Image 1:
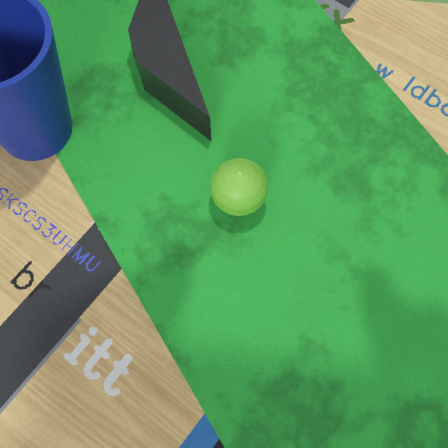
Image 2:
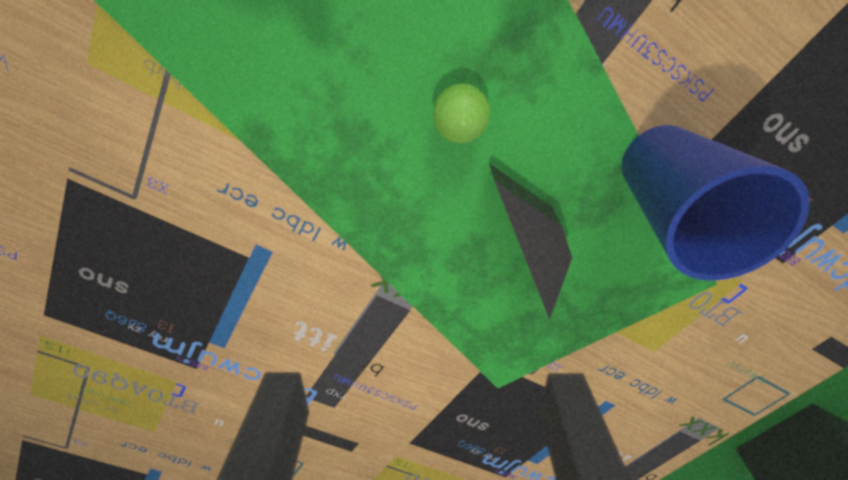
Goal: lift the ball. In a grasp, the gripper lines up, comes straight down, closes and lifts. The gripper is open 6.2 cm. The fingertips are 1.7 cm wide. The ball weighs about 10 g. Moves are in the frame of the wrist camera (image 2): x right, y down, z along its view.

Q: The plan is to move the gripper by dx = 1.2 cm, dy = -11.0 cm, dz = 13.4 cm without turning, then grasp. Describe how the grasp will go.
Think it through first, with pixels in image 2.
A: Open fingertips: [390, 115] and [500, 116]
Their height above the table: 1.9 cm
Way in: clear.
The fingers overlap it by 1.3 cm from their tips.
Width at the pads: 3.0 cm
Once gripped, the pads press on it about 10° from head-on.
Weight: about 10 g
Center of mass: [461, 113], 0.1 cm horizontally from the middle of where it's gripped
The pads can hold that.
Answer: It's held firmly, and lifts cleanly.

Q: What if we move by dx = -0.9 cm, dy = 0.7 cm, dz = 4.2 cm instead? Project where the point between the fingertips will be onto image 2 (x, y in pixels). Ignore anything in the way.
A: [399, 370]

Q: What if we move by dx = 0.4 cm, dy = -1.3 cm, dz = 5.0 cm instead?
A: [434, 311]

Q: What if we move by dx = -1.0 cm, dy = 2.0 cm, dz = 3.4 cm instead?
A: [395, 417]

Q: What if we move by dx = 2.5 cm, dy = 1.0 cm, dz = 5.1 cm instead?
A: [489, 374]

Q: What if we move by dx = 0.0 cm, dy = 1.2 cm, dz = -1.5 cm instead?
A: [424, 469]

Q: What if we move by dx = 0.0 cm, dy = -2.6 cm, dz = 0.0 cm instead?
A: [424, 295]

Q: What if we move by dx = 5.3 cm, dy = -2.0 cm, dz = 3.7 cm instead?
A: [578, 299]

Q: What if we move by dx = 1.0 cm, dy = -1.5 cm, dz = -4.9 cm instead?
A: [490, 408]
